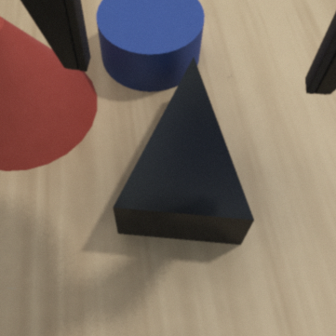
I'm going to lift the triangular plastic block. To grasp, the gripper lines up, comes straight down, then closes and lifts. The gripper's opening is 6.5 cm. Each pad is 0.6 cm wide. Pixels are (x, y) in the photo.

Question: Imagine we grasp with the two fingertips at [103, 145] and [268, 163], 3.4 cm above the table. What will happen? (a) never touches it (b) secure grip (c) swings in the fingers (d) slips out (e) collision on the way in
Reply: a
